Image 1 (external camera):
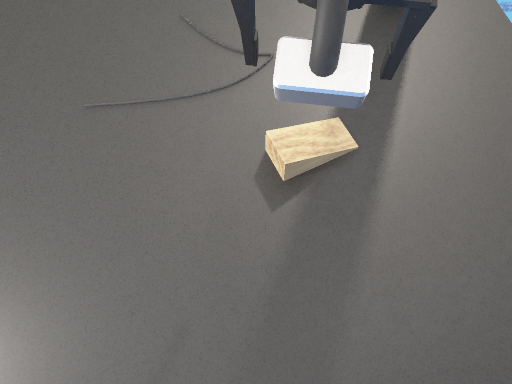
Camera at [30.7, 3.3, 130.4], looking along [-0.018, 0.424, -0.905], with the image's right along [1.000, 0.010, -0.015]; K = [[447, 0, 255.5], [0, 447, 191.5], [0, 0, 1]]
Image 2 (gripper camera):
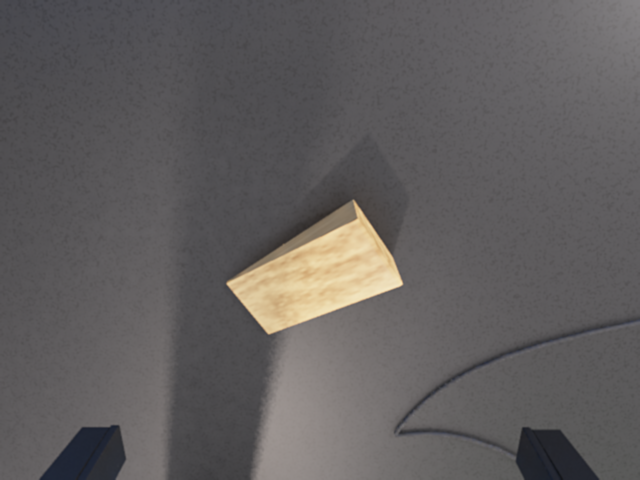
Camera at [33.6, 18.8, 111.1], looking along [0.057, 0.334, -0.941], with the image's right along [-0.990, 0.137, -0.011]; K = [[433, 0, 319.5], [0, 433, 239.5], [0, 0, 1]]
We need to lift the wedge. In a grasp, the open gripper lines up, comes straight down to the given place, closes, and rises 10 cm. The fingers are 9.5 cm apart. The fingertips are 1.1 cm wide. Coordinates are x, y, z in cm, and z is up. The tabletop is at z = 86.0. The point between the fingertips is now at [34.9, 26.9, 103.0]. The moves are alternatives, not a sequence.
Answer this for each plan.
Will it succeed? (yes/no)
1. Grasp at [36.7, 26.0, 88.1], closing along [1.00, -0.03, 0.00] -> no
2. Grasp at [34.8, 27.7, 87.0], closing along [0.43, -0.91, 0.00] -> yes
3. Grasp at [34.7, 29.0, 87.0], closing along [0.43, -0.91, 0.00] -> yes
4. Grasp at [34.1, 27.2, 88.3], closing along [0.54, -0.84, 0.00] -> yes
